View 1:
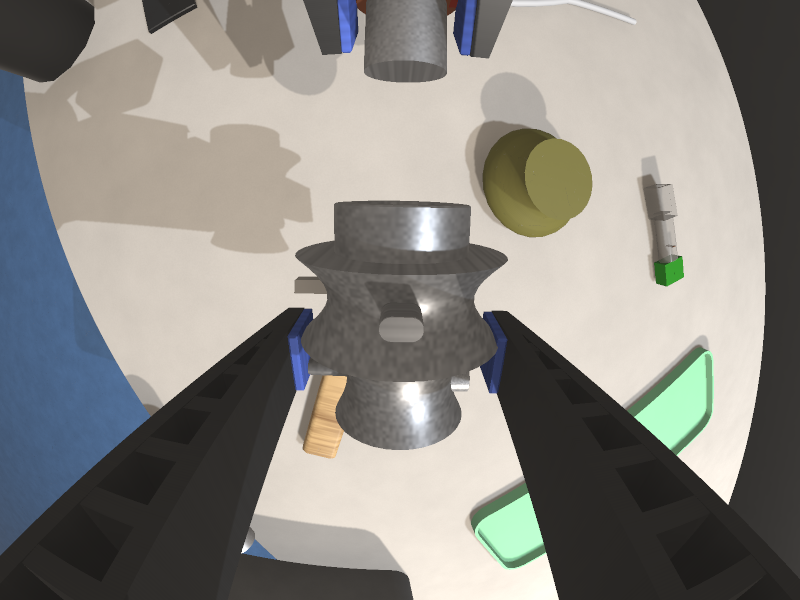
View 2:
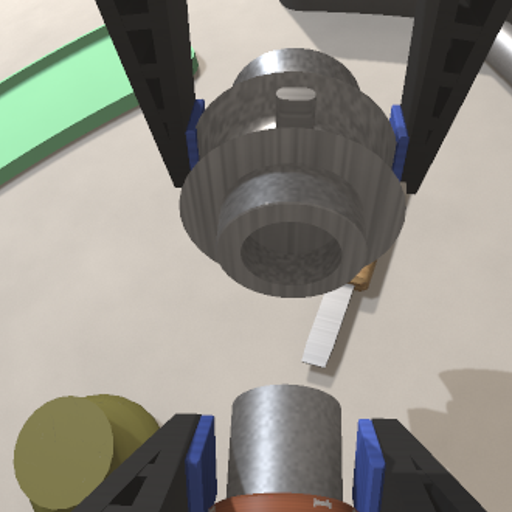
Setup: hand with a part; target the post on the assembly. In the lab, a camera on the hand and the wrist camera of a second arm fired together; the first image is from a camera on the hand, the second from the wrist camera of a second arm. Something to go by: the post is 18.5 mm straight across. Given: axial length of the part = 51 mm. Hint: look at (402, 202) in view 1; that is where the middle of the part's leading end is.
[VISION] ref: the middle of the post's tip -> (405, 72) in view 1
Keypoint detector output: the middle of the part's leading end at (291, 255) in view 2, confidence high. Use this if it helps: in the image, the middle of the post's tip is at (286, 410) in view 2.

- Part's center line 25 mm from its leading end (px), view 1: (400, 314)
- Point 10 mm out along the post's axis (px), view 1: (404, 114)
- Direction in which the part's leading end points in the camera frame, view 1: [0.02, -0.95, -0.30]
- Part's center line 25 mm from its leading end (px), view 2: (293, 169)
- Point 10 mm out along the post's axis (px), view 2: (287, 359)
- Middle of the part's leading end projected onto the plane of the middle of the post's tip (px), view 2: (287, 396)
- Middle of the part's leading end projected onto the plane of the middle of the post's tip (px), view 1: (405, 65)
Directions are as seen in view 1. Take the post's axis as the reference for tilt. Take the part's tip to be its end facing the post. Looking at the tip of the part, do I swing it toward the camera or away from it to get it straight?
Toward
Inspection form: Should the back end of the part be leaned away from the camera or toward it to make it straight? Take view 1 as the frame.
The back end should be leaned 2° away from the camera.
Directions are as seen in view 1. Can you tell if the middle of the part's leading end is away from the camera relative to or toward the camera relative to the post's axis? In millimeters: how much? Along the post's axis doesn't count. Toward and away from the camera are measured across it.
5.2 mm toward
